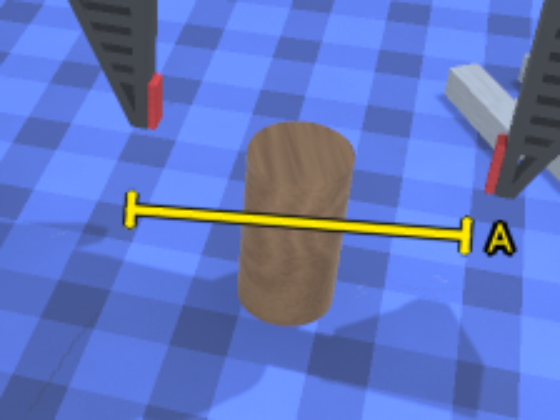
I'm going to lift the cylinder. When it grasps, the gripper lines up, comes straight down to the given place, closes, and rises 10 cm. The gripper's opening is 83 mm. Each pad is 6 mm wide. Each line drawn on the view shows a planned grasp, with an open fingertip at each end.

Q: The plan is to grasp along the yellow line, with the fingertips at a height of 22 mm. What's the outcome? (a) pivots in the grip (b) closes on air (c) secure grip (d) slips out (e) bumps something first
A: c
